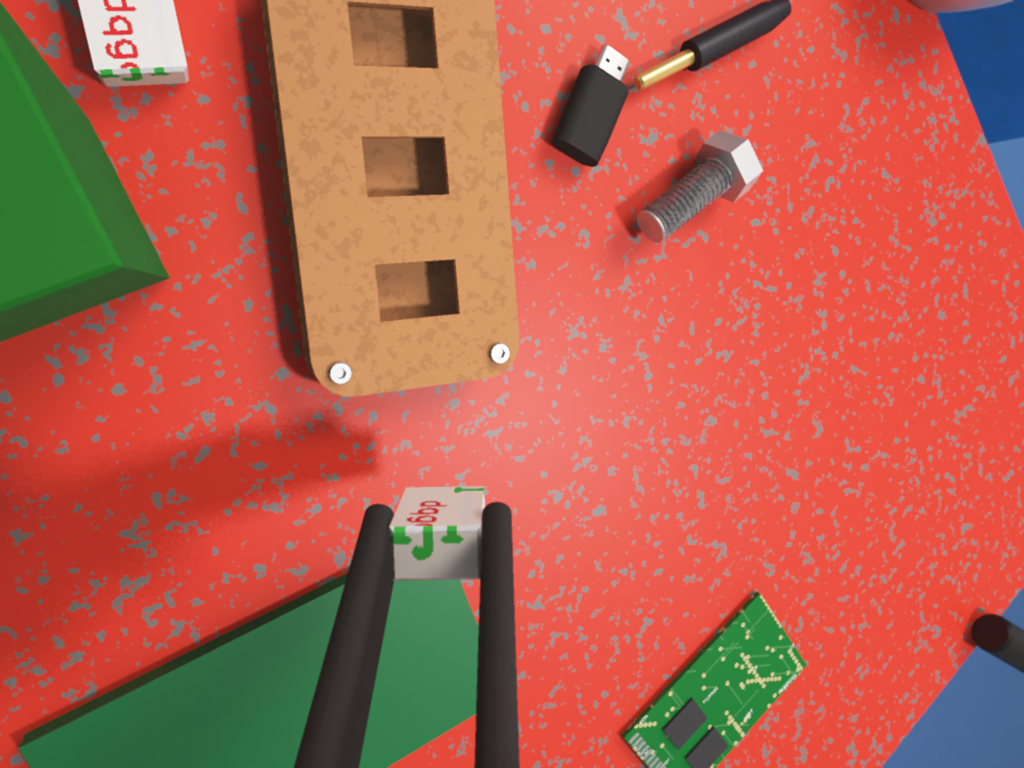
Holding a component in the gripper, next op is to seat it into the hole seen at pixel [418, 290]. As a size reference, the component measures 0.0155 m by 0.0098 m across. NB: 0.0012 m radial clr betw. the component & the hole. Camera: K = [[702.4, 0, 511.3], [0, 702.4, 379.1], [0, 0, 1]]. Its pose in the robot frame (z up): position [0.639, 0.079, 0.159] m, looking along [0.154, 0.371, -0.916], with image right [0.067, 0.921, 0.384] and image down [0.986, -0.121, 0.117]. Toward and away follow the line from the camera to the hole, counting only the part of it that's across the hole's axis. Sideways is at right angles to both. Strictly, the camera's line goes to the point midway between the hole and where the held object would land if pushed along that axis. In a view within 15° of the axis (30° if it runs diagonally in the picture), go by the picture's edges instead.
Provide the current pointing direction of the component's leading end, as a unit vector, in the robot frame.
[0.00, 0.37, -0.93]
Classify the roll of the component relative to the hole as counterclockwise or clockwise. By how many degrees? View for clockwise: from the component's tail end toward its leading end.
clockwise, 4°
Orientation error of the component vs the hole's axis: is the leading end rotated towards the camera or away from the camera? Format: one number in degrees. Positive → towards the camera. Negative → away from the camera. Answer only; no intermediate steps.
-18
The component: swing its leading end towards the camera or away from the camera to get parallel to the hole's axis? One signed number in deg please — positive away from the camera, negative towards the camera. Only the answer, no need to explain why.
-18
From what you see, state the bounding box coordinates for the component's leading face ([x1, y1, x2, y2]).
[410, 488, 481, 529]
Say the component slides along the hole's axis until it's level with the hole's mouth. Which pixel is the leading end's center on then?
(422, 486)
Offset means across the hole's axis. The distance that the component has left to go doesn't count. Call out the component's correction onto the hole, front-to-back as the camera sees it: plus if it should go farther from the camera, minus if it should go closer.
-21.0 mm
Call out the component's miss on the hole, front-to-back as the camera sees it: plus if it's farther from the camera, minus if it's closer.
+21.0 mm
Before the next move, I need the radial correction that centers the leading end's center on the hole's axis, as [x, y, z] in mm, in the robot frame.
[-43.8, 3.1, 0.0]
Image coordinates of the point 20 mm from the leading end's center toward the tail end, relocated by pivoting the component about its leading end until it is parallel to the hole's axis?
(479, 541)
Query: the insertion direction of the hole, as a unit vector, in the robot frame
[0.00, 0.00, -1.00]
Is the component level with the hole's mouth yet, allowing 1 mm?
no
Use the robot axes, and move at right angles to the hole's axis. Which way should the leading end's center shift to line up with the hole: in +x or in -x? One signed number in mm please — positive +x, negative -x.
-43.8
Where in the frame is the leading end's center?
(446, 509)
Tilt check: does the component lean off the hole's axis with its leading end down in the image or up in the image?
up
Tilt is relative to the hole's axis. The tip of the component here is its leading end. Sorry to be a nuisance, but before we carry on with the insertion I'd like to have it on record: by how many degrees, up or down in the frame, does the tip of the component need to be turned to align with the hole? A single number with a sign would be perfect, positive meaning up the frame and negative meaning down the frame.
-12°
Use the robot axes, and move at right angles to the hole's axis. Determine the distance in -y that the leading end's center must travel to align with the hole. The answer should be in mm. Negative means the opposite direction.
-3.1
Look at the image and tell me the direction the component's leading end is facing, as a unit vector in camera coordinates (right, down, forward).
[-0.02, -0.16, 0.99]
